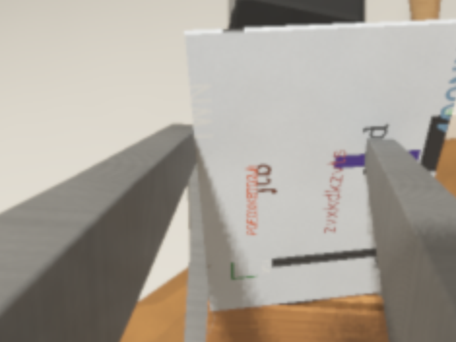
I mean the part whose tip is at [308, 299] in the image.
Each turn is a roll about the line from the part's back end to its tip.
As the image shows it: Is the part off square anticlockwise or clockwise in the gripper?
Anticlockwise
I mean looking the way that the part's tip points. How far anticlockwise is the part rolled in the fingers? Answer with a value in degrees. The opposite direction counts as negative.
12
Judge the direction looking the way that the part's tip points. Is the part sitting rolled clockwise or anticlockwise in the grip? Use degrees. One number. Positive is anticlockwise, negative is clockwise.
12
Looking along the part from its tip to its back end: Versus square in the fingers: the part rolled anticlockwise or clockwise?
Clockwise
